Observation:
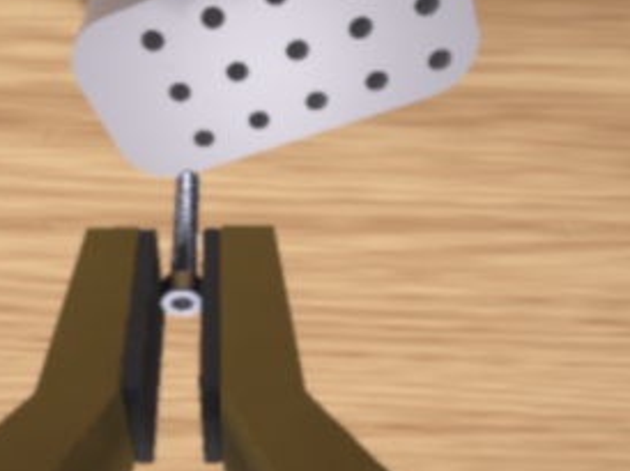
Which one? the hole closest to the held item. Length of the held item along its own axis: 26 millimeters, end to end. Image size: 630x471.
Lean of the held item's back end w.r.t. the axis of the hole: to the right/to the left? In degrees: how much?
0 degrees
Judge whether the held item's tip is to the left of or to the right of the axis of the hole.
right
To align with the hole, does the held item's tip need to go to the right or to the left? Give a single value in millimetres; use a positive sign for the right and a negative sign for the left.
-2.6
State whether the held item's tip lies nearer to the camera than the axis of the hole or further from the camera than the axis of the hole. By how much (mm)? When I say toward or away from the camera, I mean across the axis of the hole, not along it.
nearer, 3.0 mm
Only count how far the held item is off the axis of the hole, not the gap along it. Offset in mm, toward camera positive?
3.0 mm
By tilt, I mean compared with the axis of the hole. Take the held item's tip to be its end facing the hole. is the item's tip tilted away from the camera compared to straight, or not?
no
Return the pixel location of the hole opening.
x=179, y=92
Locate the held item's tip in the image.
x=188, y=178
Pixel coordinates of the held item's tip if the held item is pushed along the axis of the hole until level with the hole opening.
x=194, y=80
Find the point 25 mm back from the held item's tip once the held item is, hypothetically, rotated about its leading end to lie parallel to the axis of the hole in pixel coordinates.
x=181, y=295
